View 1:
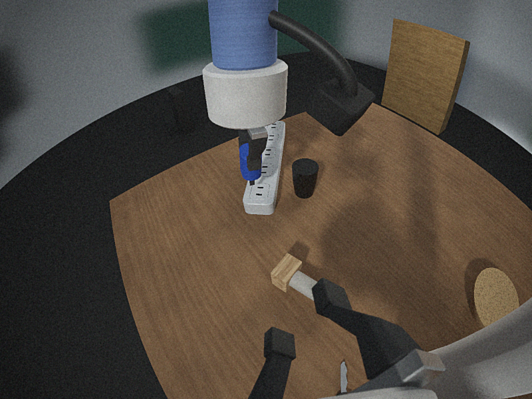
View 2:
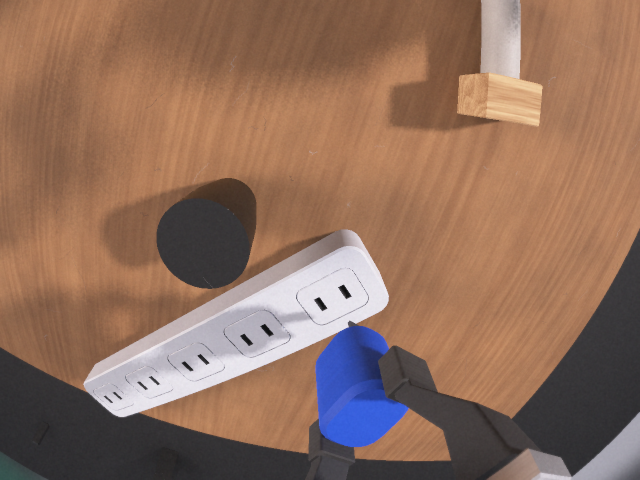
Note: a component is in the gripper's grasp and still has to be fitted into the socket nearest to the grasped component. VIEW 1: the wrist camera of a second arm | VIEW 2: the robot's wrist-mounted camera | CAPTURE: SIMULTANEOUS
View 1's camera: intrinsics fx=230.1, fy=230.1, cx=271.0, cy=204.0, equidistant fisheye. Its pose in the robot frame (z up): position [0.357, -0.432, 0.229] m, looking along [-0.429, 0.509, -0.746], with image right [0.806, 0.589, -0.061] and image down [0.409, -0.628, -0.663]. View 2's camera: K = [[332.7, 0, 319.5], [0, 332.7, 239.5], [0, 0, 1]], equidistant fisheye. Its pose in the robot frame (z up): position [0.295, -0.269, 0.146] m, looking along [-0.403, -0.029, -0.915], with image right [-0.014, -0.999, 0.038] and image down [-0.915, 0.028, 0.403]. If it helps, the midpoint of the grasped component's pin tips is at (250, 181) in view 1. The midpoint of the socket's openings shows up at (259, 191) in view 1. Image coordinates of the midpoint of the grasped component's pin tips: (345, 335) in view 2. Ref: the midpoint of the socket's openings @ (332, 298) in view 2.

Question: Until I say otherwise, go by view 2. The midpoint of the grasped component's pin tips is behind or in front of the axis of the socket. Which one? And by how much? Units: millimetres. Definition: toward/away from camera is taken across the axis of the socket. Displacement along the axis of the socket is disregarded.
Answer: Behind, 9 mm

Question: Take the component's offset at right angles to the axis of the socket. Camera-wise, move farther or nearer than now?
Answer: Nearer

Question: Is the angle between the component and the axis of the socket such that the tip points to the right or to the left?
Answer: Left

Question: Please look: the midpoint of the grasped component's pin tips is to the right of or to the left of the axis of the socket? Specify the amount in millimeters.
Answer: Right, 3 mm

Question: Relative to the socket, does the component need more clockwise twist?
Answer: Yes.

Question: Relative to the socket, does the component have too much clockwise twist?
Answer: No.

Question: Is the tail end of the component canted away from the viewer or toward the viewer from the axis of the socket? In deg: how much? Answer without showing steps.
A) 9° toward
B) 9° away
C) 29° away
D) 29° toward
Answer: A

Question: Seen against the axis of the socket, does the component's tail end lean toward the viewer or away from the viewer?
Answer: Toward
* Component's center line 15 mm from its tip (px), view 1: (250, 173)
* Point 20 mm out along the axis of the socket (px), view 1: (258, 179)
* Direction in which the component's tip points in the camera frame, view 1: [-0.06, 0.58, 0.81]
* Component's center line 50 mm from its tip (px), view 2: (364, 416)
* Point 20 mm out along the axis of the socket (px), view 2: (336, 325)
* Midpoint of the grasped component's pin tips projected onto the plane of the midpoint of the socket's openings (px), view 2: (342, 313)
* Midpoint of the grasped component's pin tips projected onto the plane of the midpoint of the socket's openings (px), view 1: (252, 190)

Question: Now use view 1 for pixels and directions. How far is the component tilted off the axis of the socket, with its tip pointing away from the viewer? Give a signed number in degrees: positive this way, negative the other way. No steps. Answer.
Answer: 7

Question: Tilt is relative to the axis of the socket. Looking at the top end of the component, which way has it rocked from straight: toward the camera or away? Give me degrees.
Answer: Toward the camera, 7°
